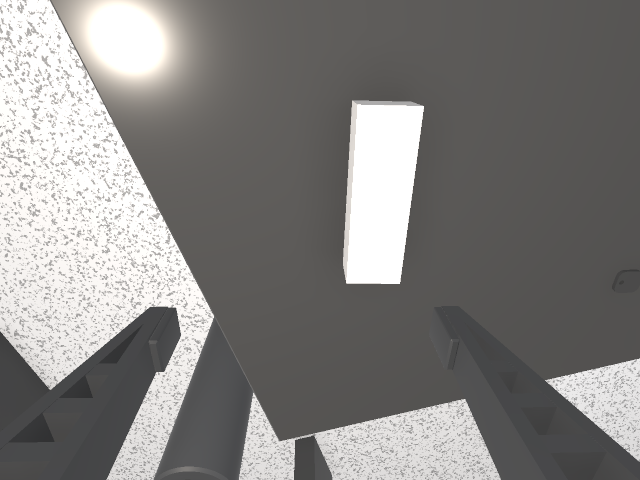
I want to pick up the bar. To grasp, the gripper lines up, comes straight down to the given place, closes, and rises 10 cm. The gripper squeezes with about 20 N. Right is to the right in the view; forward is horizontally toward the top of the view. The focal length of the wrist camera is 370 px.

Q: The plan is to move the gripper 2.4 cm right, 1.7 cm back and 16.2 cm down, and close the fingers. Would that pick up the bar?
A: No

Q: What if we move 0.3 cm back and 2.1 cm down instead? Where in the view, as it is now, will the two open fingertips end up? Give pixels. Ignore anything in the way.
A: [200, 288] and [411, 288]

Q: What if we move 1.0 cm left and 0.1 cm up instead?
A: [143, 323] and [397, 322]

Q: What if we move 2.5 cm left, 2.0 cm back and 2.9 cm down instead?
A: [144, 318] and [334, 317]

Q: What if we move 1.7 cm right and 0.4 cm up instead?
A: [239, 328] and [496, 327]
